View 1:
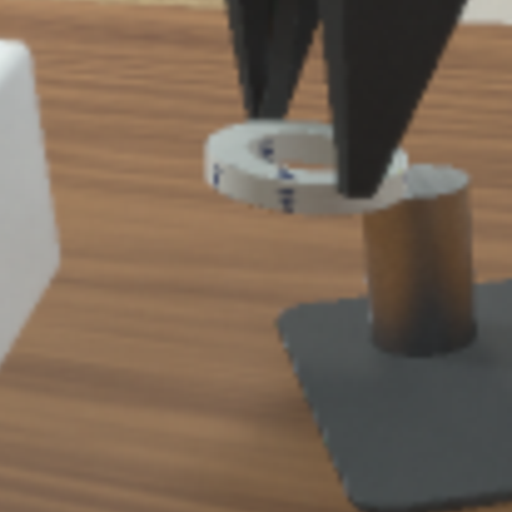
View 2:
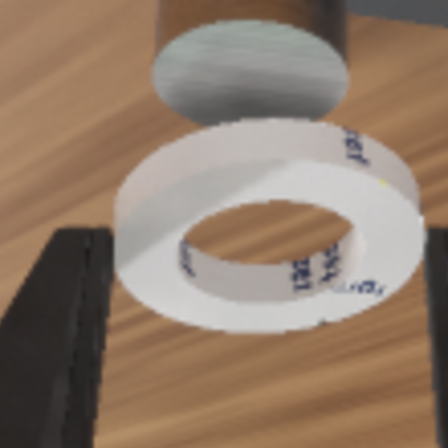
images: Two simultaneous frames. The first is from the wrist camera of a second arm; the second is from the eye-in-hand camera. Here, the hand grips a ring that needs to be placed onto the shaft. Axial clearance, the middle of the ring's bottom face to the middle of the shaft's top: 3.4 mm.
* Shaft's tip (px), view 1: x=415, y=180
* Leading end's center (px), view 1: x=305, y=181
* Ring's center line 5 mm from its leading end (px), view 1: x=308, y=152
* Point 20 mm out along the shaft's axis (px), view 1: x=409, y=62
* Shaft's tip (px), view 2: x=250, y=81
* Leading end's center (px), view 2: x=267, y=215
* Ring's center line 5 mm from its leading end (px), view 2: x=270, y=254
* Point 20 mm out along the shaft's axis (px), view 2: x=245, y=278
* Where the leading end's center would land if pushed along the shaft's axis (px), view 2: x=268, y=187
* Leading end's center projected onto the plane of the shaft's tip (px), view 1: x=306, y=202

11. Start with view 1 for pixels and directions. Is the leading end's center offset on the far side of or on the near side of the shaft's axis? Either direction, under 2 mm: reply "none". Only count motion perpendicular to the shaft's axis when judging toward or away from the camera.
Near side

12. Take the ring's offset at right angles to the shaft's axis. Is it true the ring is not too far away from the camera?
Yes

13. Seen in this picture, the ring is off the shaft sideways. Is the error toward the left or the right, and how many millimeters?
Toward the left, 17.8 mm
